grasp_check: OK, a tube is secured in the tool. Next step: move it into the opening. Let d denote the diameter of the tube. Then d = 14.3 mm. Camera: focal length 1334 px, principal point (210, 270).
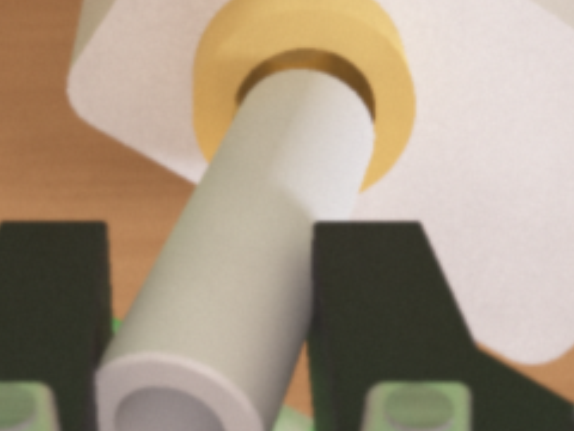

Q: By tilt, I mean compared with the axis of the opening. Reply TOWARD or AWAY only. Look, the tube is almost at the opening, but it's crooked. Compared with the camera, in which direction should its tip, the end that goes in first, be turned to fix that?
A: TOWARD
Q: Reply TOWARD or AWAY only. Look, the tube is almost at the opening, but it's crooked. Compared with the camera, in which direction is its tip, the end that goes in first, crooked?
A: AWAY
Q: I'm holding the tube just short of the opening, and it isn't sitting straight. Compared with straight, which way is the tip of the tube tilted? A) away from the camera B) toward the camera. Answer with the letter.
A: A
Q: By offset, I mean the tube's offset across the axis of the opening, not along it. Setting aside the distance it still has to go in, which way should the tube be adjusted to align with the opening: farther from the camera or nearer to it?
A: Nearer
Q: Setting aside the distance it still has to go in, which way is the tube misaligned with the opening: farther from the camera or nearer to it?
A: Farther
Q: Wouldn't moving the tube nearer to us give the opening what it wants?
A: Yes
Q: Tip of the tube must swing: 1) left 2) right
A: 1
